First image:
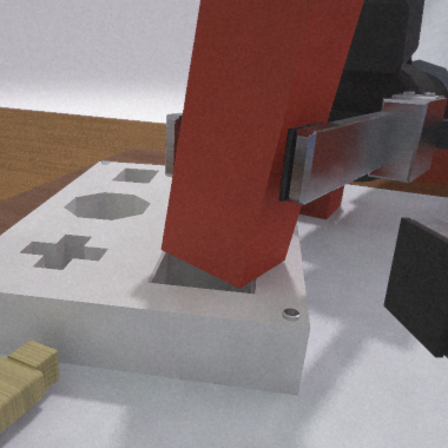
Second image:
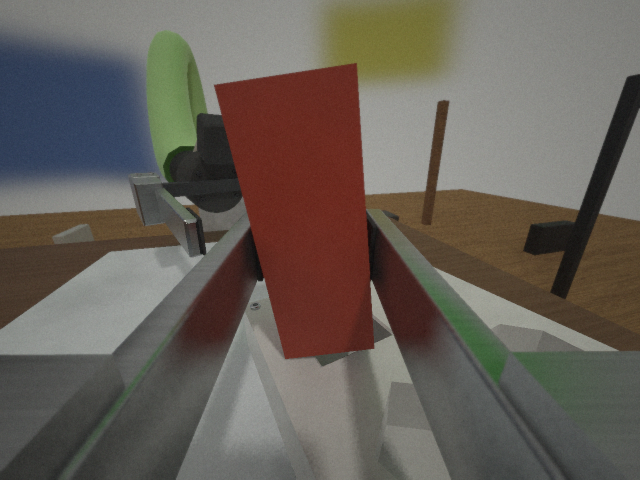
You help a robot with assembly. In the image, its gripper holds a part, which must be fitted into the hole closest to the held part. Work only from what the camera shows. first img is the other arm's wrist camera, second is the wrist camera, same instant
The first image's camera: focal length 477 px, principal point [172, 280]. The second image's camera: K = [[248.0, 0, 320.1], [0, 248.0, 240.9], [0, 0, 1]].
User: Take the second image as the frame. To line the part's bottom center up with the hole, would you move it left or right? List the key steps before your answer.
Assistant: Bottom at [327, 322], hole at [336, 322]
Gap along the axis ≈ 3.8 mm
Pushed straight in, it lands at [327, 329]
Its miss has a component of 9.5 px left
Scale that way ≈ 2.21 px/mm
Offset = 9.5 / 2.21 = 4.3 mm
Final answer: Right

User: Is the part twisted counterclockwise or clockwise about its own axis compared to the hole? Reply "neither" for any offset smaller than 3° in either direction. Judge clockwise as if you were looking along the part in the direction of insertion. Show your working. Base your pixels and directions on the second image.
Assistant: Across its bottom, its midline runs from [289, 327] to [365, 318]
Matched to the hole, that would run from [292, 340] to [358, 307]
So it's rolled about 27° clockwise
Final answer: Clockwise

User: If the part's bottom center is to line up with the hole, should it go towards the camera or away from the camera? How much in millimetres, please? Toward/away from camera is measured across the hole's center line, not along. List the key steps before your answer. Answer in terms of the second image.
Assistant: The second image: bottom at [327, 322], hole at [336, 322]
The first image: bottom at [224, 255], hole at [206, 264]
Let g be the gap along the axis, d the offset away from the second image's camera, and s the offset to the right in the second image
s ≈ -4.3 mm
In the second image it looks -0.1 mm out along the axis: 0.78 g + 0.62 d + 0.01 s = -0.1
In the first image it looks 4.0 mm out along the axis: 0.9 g - 0.35 d + 0.26 s = 4.0
Solving: g = 3.8 mm, d = -4.9 mm
Final answer: 4.9 mm away

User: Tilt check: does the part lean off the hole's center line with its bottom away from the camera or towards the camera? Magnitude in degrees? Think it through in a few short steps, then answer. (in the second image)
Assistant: If it were straight, the part would be seen about 52° from end-on
It's seen about 48° from end-on
Its upper end leans 52 - 48 = 4° towards the camera, so its bottom points away from the camera
Final answer: 4° away

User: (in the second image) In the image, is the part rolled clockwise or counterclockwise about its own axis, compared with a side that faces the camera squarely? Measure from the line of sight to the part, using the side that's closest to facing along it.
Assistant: Clockwise

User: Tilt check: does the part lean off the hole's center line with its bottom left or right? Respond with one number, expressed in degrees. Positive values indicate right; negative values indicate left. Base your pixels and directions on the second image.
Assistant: +7

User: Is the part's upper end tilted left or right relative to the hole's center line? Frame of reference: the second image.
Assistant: Left
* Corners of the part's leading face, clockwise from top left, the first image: [160, 249], [212, 228], [285, 260], [239, 288]
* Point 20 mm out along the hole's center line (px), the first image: [209, 213]
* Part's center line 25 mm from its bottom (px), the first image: [239, 191]
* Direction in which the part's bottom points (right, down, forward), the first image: [-0.15, 0.86, 0.49]
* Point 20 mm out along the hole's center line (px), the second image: [337, 284]
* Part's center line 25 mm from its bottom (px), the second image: [319, 273]
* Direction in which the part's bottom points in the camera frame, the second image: [0.13, 0.91, 0.40]
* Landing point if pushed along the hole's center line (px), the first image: [223, 264]

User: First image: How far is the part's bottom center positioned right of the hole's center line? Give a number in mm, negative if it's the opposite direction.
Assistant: +6.3
